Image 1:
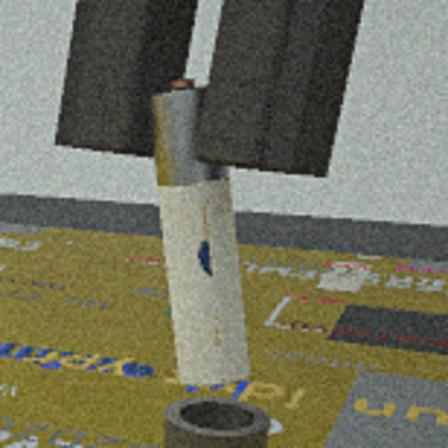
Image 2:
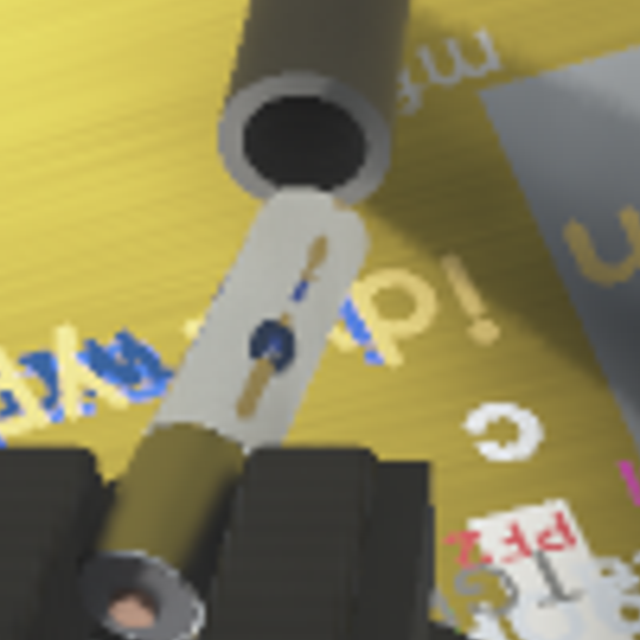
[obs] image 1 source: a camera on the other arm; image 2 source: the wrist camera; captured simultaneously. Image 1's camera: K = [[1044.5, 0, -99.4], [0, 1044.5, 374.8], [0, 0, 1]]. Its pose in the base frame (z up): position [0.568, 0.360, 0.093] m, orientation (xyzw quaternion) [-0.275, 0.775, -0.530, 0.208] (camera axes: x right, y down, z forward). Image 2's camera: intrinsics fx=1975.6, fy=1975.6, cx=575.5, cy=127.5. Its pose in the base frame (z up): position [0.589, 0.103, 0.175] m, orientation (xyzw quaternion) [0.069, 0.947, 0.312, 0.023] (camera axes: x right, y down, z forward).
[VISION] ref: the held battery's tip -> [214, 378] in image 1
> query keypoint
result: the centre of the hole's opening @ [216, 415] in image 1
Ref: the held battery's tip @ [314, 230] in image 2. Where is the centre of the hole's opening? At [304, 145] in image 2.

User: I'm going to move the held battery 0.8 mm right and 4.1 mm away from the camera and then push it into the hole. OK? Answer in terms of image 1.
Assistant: No. Swing the held battery's tail end 9.9 degrees right and 5.6 degrees toward the camera, pivoting on its leading end. Then make that move, and slide it straight in.
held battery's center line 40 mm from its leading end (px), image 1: [186, 116]
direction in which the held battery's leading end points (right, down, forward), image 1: [0.17, 0.96, 0.21]
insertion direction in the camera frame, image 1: [0.03, 0.94, 0.35]
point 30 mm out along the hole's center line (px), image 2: [263, 365]
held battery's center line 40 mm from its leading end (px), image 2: [156, 560]
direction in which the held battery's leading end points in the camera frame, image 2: [0.20, -0.59, 0.78]
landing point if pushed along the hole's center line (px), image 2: [322, 177]
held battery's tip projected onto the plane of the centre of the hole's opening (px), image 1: [210, 425]
